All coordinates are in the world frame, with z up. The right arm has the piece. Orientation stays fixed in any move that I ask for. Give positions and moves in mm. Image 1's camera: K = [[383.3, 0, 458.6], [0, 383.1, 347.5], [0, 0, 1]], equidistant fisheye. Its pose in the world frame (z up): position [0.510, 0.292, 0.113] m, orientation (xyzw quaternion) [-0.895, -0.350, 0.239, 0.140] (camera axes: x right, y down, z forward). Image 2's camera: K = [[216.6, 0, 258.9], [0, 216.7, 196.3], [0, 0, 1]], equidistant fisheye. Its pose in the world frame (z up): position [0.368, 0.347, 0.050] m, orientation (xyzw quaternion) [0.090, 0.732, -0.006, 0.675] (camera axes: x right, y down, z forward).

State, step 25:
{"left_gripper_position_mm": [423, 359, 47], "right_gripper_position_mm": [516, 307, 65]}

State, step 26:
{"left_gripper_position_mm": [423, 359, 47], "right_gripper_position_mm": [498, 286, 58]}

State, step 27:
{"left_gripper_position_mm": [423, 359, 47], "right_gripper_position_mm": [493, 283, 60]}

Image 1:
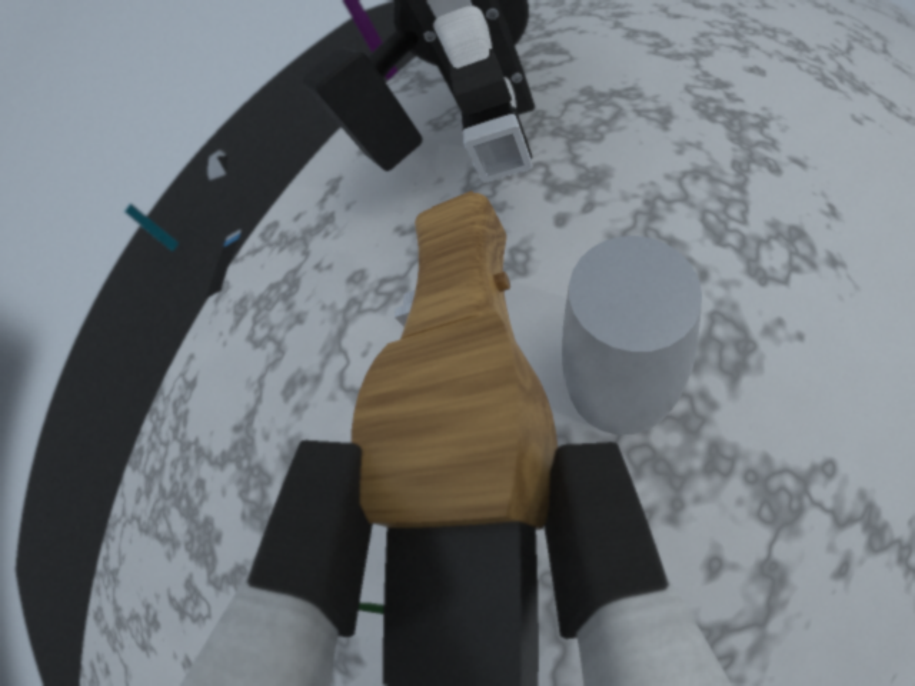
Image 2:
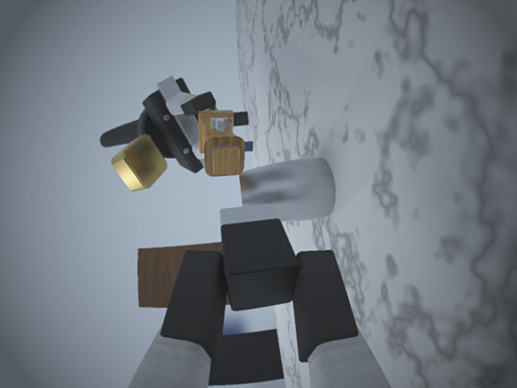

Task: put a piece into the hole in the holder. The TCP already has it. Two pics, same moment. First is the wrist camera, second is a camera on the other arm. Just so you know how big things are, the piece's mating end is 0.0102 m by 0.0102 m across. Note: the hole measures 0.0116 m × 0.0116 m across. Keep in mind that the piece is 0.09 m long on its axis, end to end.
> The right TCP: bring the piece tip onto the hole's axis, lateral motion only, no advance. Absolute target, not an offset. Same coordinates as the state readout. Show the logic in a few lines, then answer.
Now at [493, 283, 60]
Move by [7, 8, -3]
x: 493 + 7 = 500
y: 283 + 8 = 291
z: 60 - 3 = 57
Answer: [500, 291, 57]
